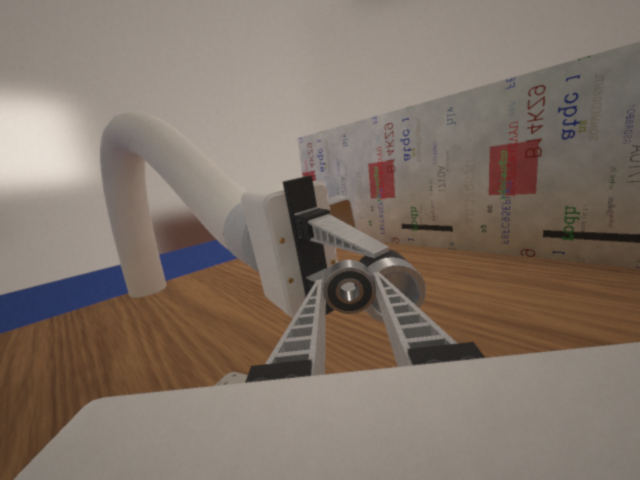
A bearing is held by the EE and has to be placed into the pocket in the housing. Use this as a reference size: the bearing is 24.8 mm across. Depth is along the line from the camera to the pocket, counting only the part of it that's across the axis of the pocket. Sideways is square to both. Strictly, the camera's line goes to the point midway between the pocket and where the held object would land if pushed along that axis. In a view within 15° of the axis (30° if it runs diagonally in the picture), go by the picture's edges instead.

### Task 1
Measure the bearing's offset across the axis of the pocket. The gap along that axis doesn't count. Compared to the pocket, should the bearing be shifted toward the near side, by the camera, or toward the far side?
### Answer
Toward the far side, 20.1 mm.

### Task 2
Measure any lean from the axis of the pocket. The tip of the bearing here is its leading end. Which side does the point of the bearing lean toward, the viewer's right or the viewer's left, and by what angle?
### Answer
The viewer's right, 6°

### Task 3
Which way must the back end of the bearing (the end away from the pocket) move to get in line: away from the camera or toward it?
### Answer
Away from the camera

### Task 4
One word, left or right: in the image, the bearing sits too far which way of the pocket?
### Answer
left

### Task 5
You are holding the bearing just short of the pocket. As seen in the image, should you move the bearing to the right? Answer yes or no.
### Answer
Yes
